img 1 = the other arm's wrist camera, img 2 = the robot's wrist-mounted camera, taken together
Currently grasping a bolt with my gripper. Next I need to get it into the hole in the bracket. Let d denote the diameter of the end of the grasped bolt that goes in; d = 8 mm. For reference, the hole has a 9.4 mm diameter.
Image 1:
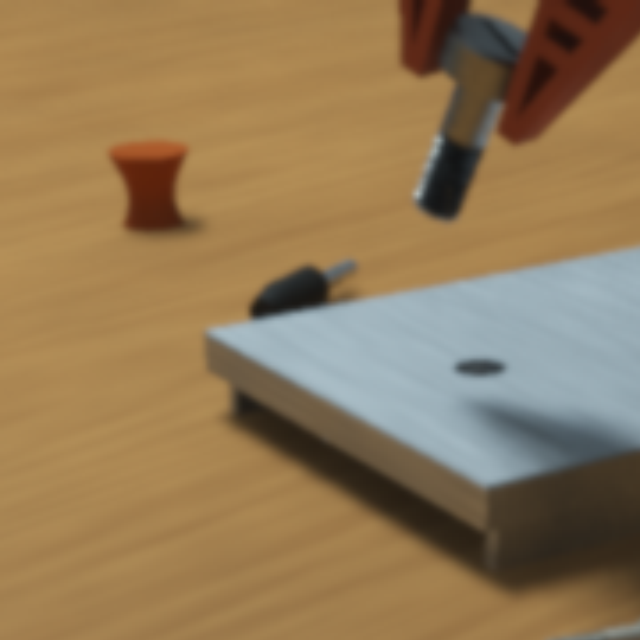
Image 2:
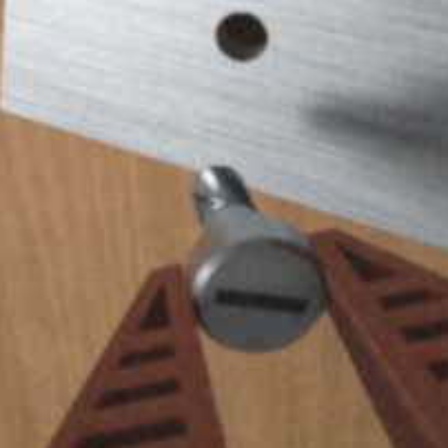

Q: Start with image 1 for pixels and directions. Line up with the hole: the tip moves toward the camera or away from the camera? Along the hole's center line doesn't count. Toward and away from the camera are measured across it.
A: Away
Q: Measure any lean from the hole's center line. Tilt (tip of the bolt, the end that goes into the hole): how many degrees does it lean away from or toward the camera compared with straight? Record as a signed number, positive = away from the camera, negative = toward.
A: 14°
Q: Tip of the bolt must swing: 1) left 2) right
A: 2
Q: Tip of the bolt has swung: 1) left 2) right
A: 1
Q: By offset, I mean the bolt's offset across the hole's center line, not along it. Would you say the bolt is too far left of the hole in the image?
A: Yes
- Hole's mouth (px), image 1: (479, 367)
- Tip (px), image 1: (435, 208)
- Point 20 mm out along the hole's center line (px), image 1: (482, 247)
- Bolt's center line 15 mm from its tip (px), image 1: (469, 119)
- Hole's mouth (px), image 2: (241, 37)
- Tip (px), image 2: (217, 188)
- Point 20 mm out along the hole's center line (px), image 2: (213, 81)
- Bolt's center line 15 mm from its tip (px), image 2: (237, 241)
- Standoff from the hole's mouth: 29 mm
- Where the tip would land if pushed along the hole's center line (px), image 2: (254, 106)
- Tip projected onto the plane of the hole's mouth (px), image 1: (434, 388)
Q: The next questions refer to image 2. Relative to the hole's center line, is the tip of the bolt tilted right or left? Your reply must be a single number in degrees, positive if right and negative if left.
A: -19
